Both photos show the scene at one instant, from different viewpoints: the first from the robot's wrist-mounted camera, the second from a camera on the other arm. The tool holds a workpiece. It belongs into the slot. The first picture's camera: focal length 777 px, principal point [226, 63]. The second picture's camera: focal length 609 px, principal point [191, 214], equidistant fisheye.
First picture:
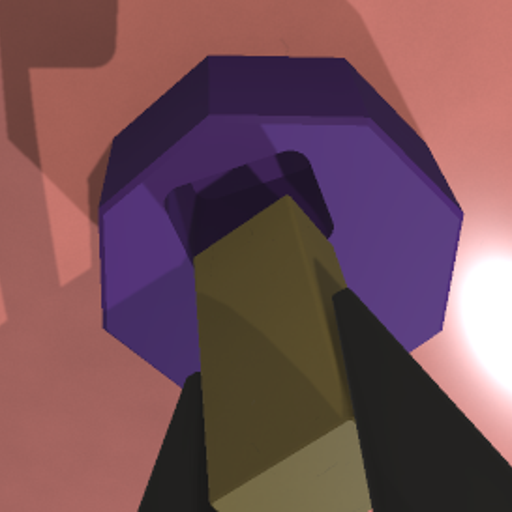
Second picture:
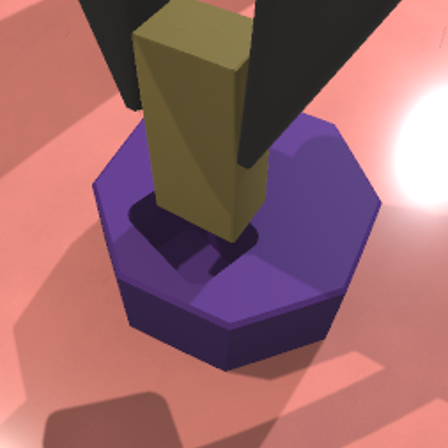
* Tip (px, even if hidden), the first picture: [263, 252]
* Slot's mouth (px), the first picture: [249, 216]
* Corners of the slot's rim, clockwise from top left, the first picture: [157, 193], [303, 144], [339, 237], [200, 282]
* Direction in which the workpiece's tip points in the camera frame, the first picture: [-0.08, -0.38, 0.92]
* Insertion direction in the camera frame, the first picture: [-0.03, -0.40, 0.92]
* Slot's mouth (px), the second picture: [192, 224]
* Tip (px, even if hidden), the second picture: [211, 202]
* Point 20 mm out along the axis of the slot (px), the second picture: [191, 182]
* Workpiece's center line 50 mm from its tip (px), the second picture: [205, 67]
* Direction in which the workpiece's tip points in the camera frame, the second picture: [0.05, 0.60, 0.80]
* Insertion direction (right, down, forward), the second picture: [0.01, 0.57, 0.82]
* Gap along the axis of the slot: 4.2 mm
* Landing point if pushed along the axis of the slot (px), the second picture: [211, 210]
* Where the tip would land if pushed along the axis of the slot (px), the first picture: [262, 241]

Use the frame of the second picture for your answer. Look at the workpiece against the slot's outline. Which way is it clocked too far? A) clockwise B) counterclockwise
B

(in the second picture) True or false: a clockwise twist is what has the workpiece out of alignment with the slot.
False

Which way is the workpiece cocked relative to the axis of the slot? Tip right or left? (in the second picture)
Right

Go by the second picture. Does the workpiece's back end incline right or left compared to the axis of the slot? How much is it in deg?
Left, 2°

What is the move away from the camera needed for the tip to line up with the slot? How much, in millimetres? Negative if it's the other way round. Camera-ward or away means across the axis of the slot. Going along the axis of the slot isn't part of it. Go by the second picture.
-5.1

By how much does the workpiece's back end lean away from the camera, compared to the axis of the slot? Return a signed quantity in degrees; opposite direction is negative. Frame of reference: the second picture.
2

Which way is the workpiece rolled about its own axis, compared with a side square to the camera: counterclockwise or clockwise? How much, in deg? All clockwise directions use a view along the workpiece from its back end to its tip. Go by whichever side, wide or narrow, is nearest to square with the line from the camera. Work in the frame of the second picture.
Clockwise, 34°

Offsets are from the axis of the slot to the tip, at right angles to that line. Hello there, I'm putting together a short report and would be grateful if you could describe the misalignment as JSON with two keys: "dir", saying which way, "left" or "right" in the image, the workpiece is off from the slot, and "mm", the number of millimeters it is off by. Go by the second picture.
{"dir": "right", "mm": 5.5}

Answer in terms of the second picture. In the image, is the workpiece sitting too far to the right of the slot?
Yes
